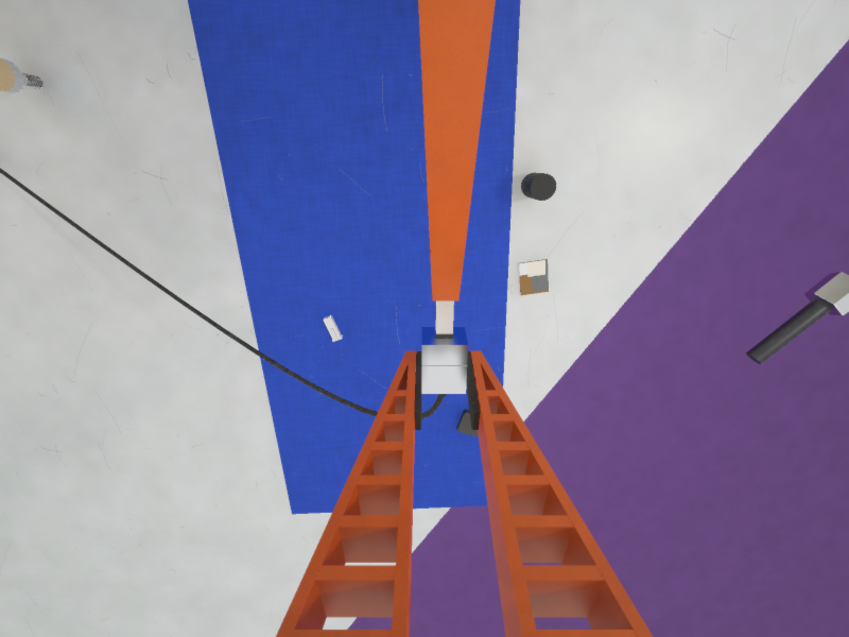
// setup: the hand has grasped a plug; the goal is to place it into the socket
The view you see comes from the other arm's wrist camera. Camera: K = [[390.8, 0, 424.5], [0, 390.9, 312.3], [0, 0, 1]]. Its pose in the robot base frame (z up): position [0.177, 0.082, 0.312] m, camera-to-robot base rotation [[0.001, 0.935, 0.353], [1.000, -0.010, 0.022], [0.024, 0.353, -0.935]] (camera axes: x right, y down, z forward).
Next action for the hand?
It's lined up and straight, so slide it straight in.

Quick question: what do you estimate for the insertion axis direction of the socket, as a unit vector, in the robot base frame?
[1.00, 0.00, -0.06]

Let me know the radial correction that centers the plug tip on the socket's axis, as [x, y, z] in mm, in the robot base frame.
[0.0, 0.0, 0.0]

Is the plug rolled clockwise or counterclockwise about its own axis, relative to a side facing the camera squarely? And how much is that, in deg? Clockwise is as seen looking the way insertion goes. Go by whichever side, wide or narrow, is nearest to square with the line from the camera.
Can't tell exactly from this view: somewhere between 23° clockwise and 7° counterclockwise. A closer look or another angle would help.

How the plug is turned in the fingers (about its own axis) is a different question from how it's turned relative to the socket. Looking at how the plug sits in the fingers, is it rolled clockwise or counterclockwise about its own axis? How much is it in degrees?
Can't tell exactly from this view: somewhere between 26° clockwise and 4° counterclockwise. A closer look or another angle would help.

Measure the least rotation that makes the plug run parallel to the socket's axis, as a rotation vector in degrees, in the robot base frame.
[0, 0, 0]

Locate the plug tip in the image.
[444, 331]

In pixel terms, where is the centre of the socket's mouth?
[444, 335]

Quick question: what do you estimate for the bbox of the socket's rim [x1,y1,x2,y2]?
[434, 332, 453, 338]

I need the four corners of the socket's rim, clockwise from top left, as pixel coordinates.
[434, 332], [452, 332], [453, 338], [435, 338]

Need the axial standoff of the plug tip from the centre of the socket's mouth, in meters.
0.0017 m

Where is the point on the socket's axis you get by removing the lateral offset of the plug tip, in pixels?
[444, 331]

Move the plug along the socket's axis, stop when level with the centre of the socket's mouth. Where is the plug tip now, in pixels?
[444, 335]
